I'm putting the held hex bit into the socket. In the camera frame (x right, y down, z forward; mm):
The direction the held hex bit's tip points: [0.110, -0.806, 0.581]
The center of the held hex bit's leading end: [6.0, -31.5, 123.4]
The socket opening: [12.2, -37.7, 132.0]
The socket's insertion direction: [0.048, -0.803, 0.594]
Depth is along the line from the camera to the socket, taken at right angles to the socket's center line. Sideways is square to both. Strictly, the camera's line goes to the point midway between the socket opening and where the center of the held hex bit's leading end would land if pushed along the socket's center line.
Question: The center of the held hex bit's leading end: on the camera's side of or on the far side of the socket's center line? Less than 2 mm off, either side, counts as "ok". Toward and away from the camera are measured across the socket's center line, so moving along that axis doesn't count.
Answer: camera's side

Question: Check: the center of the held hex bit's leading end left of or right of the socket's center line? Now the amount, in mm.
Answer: 5.6 mm left

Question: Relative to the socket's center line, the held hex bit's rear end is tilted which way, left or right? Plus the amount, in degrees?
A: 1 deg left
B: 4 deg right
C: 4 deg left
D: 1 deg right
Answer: C
